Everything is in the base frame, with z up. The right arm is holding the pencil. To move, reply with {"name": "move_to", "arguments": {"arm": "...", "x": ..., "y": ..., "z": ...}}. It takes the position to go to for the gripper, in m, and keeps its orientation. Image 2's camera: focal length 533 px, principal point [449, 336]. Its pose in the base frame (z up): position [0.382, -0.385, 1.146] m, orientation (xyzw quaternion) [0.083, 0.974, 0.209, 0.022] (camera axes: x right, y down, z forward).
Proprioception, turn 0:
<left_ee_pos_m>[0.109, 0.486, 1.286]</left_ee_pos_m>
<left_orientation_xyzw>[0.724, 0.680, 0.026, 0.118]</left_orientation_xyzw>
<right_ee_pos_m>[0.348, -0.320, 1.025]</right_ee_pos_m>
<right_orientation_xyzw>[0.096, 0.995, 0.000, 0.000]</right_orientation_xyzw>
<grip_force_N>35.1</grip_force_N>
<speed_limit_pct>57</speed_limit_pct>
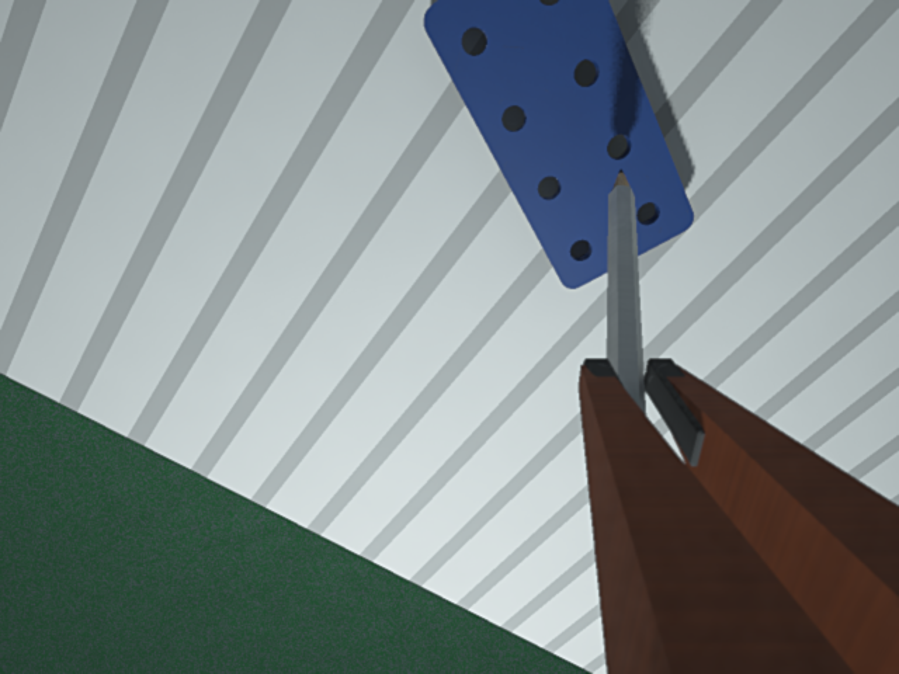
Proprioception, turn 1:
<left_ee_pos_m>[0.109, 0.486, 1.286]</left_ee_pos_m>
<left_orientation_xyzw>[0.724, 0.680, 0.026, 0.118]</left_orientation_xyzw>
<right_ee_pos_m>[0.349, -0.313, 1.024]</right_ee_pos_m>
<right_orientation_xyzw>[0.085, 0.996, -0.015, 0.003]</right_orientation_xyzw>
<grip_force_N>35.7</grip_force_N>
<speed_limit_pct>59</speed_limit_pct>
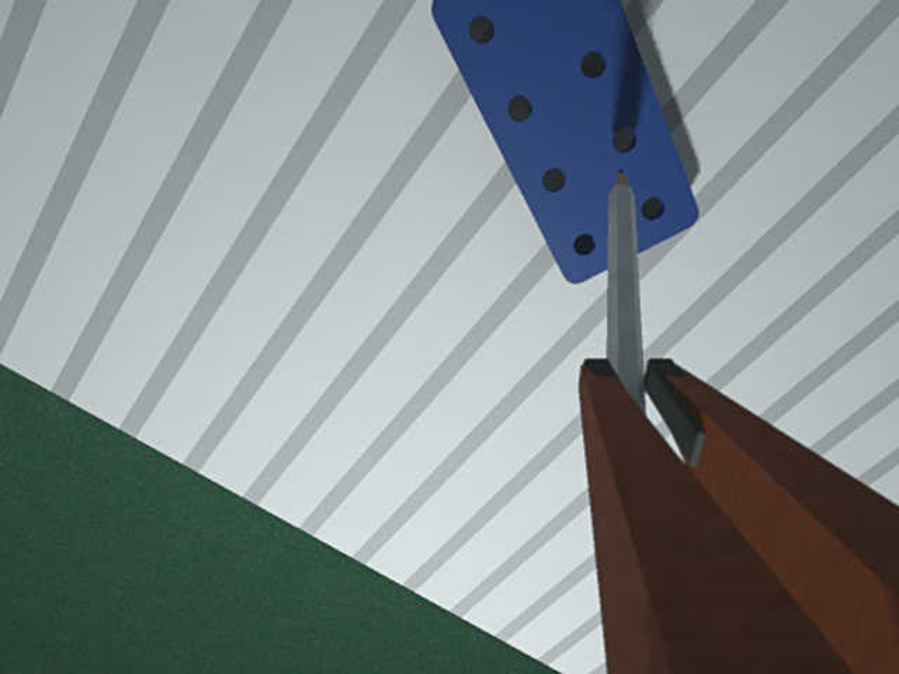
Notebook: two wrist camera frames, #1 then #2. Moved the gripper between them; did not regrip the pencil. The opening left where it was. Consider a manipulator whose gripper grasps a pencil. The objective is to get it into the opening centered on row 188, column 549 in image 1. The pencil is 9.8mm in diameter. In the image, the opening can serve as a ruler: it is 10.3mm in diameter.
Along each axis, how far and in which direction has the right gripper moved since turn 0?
[0.001, 0.007, -0.001]
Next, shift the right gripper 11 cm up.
{"name": "move_to", "arguments": {"arm": "right", "x": 0.349, "y": -0.313, "z": 1.134}}
